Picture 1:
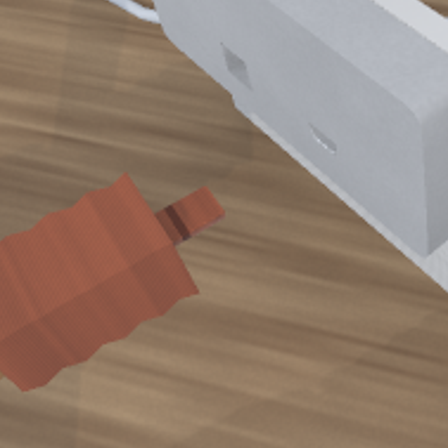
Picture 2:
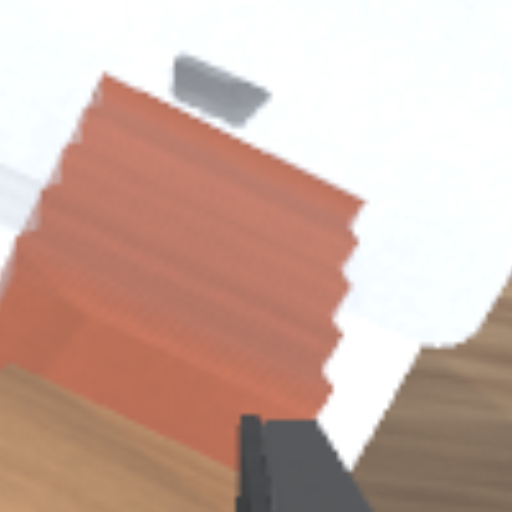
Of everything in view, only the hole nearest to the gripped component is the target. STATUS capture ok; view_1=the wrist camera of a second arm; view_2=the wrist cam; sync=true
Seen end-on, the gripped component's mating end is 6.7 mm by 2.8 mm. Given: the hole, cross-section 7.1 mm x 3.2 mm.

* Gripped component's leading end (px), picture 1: [217, 202]
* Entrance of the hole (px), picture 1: [323, 139]
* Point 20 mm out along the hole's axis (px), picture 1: [225, 207]
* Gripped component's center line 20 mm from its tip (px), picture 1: [101, 268]
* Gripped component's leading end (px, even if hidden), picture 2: [198, 192]
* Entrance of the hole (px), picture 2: [215, 93]
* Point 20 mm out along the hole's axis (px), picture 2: [229, 198]
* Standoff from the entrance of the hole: 20.3 mm
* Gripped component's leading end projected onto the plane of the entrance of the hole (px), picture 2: [188, 86]
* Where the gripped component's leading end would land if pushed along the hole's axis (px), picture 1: [316, 134]

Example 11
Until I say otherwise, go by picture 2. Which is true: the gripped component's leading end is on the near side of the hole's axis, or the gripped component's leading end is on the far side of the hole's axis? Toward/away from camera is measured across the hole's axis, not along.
Near side

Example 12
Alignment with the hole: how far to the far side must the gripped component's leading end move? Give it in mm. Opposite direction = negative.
0.7

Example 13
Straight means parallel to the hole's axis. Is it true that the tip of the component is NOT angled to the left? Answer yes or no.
yes

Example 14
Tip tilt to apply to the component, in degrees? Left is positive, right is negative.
+9°

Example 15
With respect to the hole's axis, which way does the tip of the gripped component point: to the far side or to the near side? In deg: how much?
2° to the far side

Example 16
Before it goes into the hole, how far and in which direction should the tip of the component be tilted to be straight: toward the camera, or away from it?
2° toward the camera

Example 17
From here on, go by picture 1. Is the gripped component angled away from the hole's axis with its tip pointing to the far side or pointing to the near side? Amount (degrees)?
7° to the near side

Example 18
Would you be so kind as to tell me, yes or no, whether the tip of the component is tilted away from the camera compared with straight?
No
